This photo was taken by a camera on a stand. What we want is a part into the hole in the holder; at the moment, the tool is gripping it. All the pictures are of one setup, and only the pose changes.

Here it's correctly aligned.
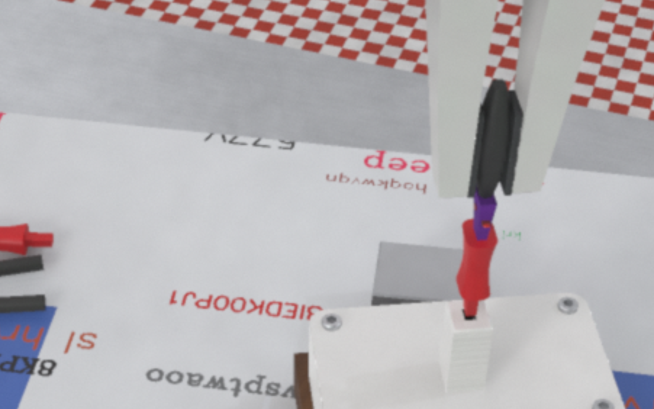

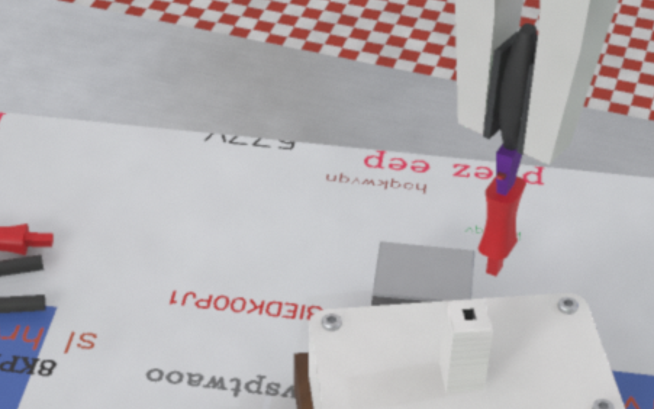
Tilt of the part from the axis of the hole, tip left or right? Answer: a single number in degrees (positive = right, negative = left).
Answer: 0
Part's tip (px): (494, 270)
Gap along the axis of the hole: 15 mm

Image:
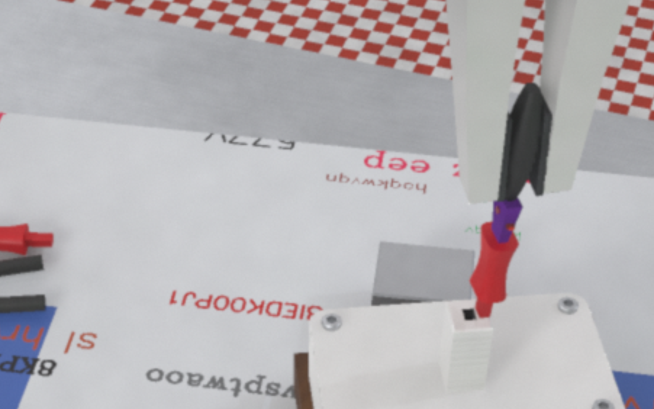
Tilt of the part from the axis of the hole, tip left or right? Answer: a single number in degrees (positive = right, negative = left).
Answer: -3
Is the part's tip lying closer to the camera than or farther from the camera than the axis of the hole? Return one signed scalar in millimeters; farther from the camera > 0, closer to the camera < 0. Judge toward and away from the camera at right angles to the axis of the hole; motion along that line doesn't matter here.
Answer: 1
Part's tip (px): (482, 312)
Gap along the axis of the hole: 0 mm

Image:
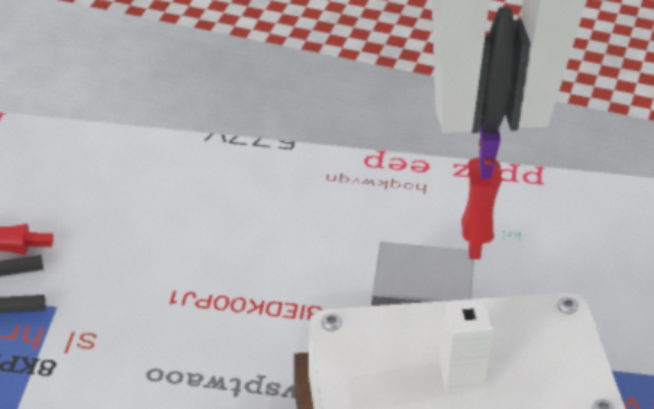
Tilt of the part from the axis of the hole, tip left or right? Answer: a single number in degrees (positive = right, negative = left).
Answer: 0
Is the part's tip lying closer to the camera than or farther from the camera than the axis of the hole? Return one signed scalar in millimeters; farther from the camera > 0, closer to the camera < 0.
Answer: 2
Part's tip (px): (474, 254)
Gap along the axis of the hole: 17 mm

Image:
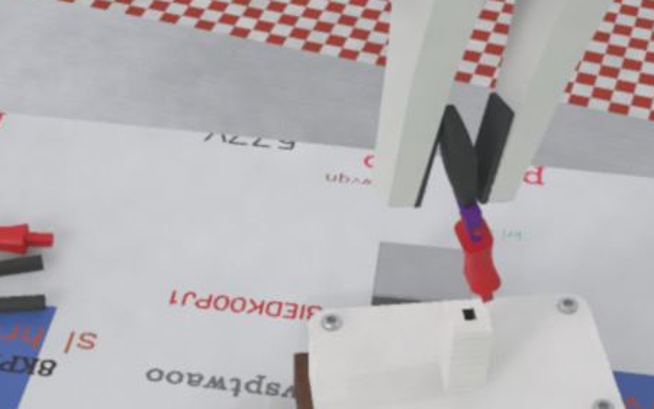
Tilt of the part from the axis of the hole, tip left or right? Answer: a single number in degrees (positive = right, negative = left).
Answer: 11
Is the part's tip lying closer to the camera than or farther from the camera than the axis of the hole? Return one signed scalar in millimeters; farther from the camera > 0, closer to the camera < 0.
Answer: -1
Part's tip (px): (485, 296)
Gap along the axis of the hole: 7 mm

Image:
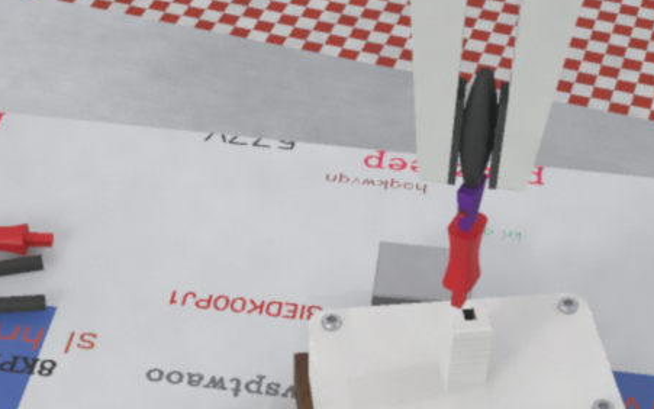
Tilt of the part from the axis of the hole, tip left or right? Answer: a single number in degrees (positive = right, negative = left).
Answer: 0
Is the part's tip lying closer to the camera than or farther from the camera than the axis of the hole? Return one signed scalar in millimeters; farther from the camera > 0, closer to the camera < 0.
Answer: -2
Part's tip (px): (458, 302)
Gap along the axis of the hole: 5 mm

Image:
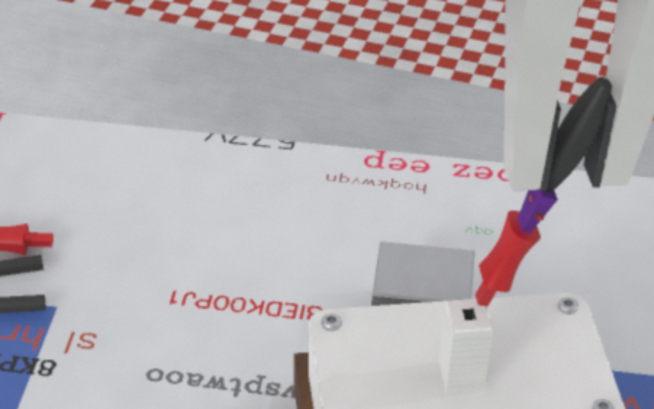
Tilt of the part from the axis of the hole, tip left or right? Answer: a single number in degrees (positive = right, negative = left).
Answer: -17
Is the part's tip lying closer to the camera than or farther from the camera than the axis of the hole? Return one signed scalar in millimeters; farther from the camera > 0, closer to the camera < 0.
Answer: 4
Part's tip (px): (481, 301)
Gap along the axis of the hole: 1 mm

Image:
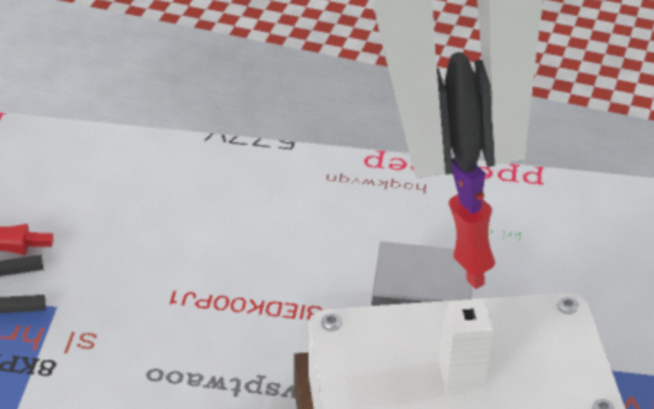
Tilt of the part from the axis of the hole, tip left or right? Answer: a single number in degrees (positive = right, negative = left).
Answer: 8
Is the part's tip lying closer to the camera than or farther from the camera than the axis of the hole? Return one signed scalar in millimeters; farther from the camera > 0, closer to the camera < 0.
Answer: -1
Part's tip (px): (475, 282)
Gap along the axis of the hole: 11 mm
